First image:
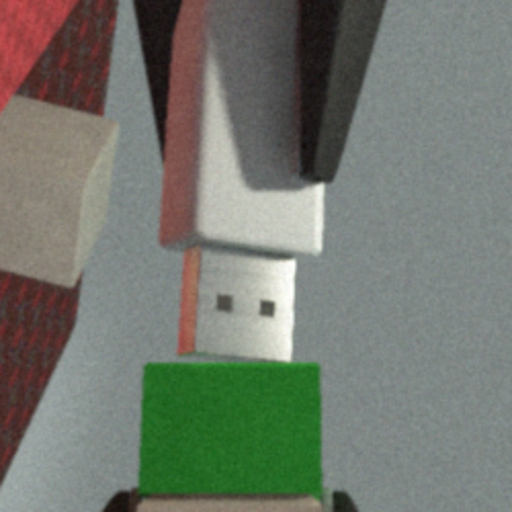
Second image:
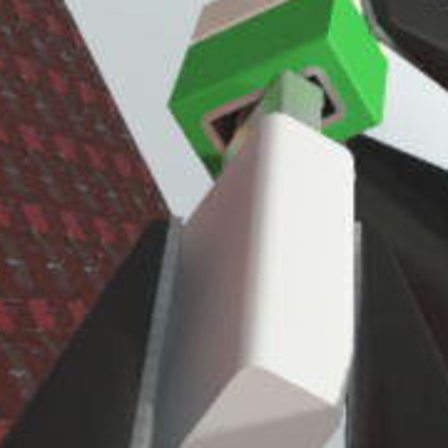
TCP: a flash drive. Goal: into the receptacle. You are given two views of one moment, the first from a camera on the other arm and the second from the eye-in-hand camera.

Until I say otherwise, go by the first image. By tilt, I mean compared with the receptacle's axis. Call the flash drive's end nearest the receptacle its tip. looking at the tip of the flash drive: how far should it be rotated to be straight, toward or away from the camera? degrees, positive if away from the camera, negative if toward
-4°
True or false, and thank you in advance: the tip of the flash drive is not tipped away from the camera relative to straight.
False
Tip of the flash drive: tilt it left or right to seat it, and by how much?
Right by 2°
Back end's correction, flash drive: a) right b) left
b
